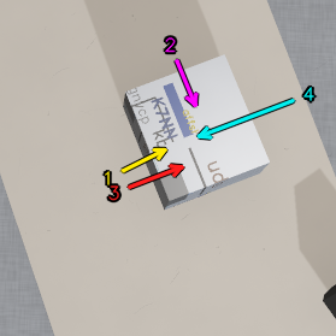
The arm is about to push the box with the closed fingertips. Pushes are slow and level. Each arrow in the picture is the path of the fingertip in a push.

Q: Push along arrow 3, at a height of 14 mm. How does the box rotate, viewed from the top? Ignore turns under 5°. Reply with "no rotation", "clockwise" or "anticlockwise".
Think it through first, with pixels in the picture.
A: The push goes from (129, 187) to (181, 167).
In the picture, it goes mostly right.
The center of mass is at (193, 133).
The push's line passes below the center of mass.
Pushing right, below the center of mass, turns it counterclockwise.
Answer: anticlockwise
